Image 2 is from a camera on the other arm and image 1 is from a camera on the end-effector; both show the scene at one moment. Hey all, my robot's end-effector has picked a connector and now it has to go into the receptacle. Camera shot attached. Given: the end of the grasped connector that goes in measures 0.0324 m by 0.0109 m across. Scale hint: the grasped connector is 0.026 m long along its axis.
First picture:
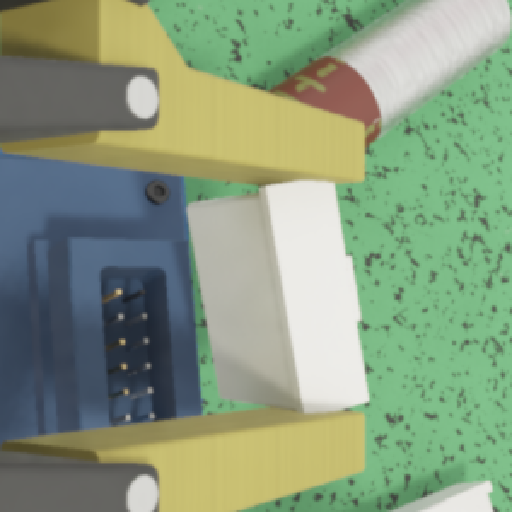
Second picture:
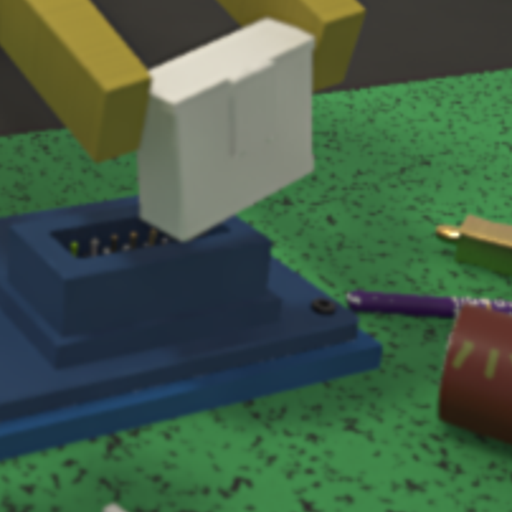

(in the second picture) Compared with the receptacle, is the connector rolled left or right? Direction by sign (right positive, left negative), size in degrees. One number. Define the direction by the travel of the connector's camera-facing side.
11
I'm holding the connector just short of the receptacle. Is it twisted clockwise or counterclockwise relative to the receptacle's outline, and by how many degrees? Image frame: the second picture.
Counterclockwise, 11 degrees.
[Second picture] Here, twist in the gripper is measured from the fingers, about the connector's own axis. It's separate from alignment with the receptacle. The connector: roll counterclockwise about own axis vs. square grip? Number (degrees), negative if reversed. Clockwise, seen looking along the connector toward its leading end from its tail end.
11
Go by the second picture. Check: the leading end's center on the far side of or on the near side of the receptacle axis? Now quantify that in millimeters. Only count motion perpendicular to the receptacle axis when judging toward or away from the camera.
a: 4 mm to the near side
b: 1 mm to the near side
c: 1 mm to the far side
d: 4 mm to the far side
a
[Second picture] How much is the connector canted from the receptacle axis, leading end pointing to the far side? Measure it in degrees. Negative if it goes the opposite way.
8
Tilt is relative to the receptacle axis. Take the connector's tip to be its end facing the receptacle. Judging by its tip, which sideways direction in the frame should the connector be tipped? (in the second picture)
Left
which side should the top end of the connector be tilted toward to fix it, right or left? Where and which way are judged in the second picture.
right
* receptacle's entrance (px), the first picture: [139, 364]
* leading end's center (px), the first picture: [231, 296]
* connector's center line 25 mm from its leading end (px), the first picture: [314, 296]
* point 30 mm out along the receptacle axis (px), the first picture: [216, 337]
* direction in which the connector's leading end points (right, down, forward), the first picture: [-0.57, 0.00, 0.82]
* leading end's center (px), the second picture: [228, 194]
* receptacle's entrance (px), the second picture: [140, 231]
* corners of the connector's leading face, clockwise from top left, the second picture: [138, 217], [267, 150], [315, 171], [183, 243]
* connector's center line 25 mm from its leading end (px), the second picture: [223, 65]
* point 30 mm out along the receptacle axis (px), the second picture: [153, 77]
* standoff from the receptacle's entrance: 11 mm
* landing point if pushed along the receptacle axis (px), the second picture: [222, 252]
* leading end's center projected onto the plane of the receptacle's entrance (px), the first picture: [203, 308]
